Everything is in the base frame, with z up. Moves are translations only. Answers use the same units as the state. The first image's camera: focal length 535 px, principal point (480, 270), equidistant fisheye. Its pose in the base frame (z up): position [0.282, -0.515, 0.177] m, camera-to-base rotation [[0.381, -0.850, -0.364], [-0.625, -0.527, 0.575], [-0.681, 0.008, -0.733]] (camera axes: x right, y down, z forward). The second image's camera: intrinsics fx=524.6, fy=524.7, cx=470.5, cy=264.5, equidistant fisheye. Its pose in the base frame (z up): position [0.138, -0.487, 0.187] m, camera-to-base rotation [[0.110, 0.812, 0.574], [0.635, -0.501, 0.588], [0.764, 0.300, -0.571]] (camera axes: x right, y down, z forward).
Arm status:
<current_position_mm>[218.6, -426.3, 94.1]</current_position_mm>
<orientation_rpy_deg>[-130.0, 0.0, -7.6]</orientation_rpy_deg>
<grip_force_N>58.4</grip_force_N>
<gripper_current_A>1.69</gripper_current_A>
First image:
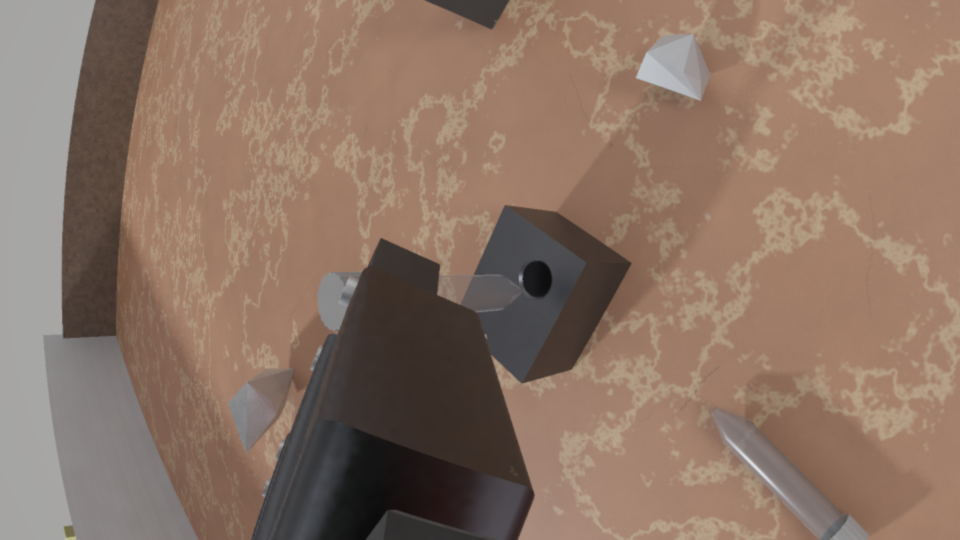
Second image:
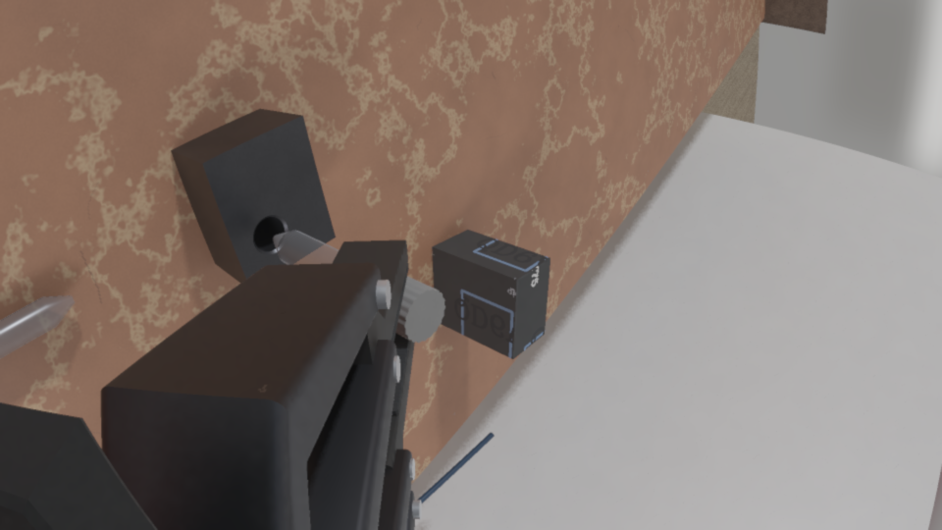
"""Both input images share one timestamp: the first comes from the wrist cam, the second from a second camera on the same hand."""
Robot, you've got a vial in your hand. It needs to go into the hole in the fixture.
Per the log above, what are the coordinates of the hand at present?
[218.6, -426.3, 94.1]
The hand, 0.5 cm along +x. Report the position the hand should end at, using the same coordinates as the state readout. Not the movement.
[223.6, -426.3, 94.1]
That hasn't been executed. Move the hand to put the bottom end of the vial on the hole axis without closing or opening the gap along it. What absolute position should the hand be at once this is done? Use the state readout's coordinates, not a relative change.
[221.4, -423.9, 94.1]
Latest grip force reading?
58.4 N
